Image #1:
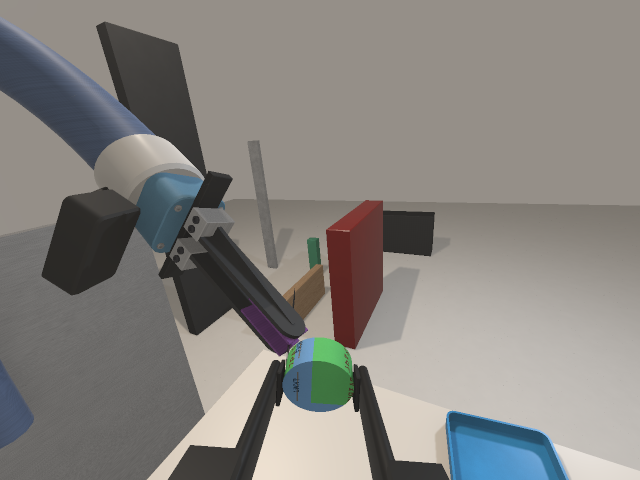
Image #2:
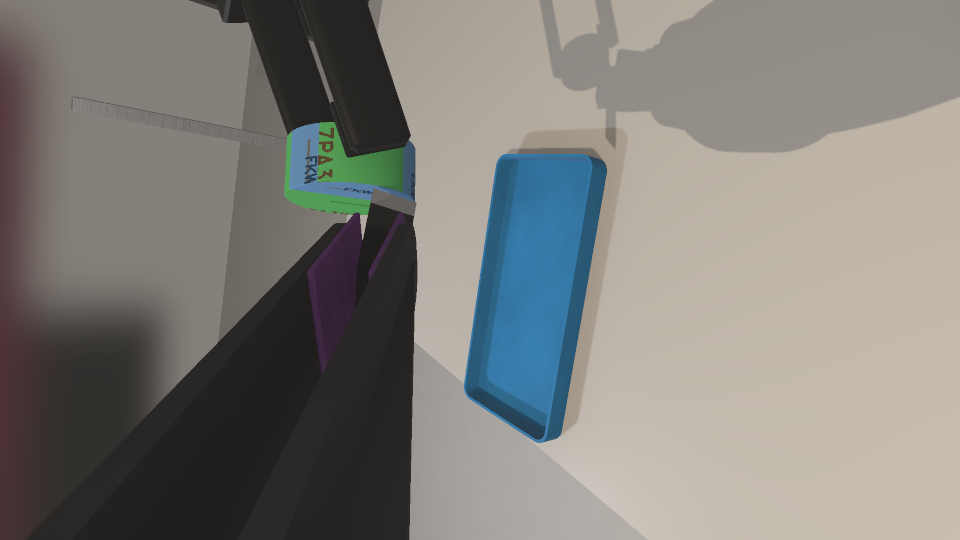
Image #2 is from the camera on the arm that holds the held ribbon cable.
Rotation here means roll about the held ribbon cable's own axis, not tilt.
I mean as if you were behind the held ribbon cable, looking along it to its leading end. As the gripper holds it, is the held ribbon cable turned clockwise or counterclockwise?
clockwise
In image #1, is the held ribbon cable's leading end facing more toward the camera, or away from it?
toward
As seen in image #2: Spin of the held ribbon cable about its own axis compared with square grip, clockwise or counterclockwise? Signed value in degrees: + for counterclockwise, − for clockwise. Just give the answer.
-29.8
